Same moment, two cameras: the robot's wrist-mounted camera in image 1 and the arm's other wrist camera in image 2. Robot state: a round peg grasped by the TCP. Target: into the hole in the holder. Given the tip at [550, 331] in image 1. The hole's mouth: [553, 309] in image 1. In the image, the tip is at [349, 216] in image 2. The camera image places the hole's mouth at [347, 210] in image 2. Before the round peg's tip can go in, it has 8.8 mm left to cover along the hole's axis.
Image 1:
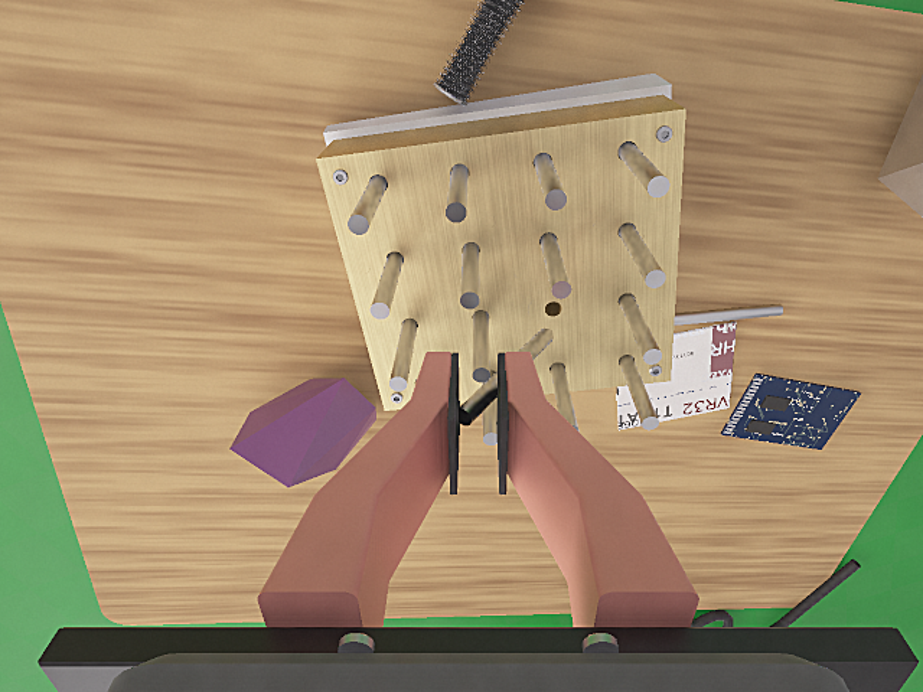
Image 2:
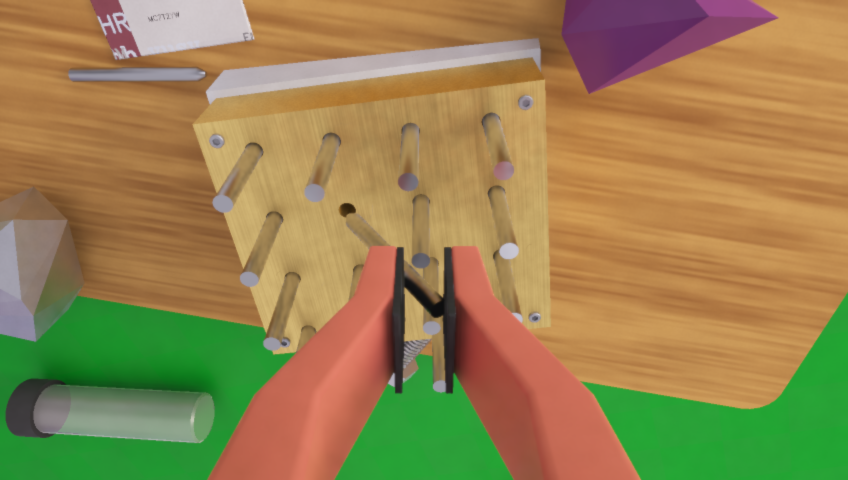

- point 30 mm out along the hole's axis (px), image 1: [565, 362]
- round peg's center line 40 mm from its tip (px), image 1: [482, 398]
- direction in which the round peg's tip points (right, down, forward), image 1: [0.52, -0.44, 0.73]
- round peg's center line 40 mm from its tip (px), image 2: [419, 289]
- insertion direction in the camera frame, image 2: [0.00, -0.53, 0.85]
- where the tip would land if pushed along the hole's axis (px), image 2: [352, 201]
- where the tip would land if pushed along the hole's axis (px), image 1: [547, 317]

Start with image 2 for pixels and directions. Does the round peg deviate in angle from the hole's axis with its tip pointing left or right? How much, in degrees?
left, 30°

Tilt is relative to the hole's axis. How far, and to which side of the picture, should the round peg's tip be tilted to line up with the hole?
30° to the right

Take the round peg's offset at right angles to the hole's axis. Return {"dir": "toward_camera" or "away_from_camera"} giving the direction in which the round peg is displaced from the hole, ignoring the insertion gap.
{"dir": "toward_camera"}

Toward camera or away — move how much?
3.3 mm away from the camera.

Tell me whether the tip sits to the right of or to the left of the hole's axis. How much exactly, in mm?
right, 0.9 mm

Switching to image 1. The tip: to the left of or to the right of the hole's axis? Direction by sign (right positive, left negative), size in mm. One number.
-2.3

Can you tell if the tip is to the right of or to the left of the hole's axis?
left
